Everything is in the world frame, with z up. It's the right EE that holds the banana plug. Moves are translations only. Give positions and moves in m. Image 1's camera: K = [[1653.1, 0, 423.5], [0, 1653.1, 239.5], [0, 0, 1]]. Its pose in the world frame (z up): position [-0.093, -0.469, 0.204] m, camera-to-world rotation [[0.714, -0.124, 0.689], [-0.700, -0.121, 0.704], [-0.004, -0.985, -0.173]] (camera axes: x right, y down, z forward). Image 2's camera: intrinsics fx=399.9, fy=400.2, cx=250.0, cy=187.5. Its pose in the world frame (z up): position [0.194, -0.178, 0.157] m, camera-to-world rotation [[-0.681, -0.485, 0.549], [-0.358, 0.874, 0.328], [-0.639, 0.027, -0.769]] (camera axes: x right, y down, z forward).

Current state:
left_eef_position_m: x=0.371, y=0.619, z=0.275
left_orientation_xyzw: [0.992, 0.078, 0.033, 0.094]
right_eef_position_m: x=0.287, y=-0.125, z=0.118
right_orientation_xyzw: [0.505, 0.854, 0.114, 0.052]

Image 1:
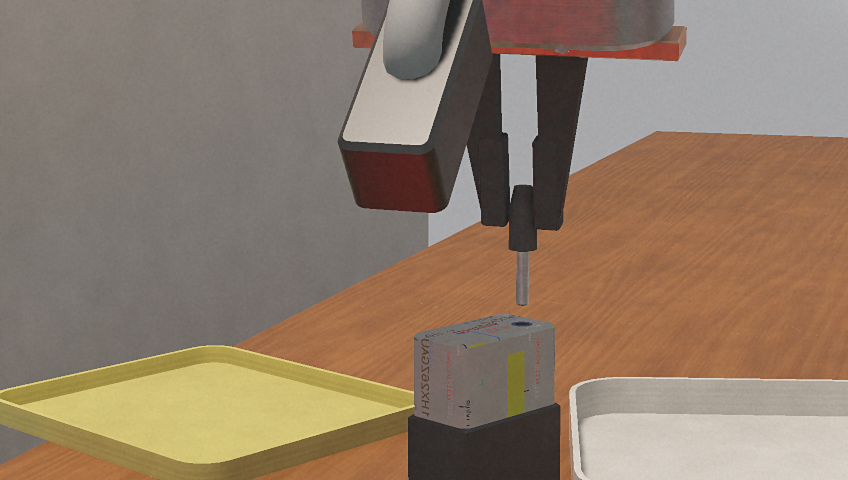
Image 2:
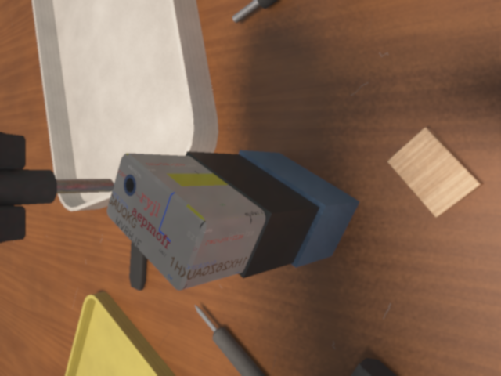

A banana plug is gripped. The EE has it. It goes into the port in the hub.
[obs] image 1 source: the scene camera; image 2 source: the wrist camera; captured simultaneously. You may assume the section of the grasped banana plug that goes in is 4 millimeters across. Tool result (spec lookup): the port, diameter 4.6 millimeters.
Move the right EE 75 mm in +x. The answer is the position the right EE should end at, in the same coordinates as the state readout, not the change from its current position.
x=0.362, y=-0.125, z=0.118
